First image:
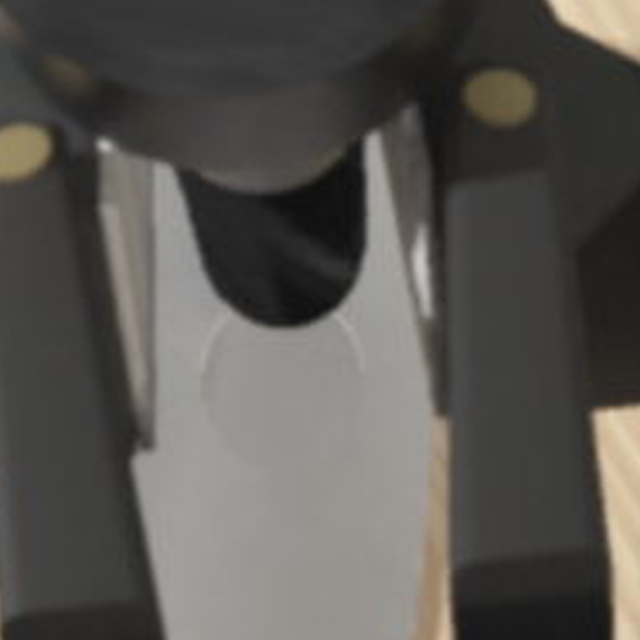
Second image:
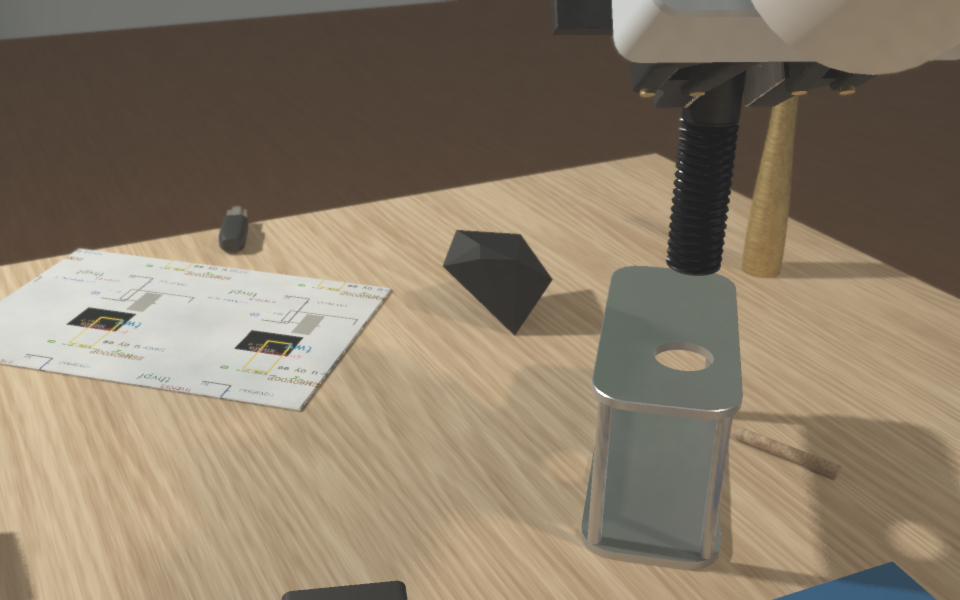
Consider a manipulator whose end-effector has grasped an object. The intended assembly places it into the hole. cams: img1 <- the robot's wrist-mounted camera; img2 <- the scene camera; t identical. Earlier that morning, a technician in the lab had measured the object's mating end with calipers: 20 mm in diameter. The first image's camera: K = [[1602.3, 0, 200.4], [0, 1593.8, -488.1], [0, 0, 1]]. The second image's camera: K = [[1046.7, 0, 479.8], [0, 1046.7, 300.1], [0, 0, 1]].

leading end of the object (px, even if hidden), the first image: [283, 242]
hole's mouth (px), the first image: [282, 377]
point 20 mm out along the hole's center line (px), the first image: [275, 343]
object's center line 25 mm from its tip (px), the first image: [274, 178]
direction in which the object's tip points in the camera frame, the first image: [0.08, 0.63, 0.78]
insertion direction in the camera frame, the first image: [0.08, 0.62, 0.78]
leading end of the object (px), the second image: [693, 265]
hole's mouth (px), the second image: [683, 356]
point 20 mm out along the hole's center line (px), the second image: [689, 306]
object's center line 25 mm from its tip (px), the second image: [700, 199]
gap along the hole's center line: 32 mm
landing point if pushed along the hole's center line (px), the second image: [684, 344]
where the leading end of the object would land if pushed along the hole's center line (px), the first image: [293, 306]
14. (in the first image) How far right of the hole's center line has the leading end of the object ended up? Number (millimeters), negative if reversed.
+2
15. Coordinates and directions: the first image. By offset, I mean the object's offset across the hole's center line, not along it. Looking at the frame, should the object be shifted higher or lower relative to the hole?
Lower
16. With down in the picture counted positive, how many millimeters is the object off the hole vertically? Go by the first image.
-8 mm
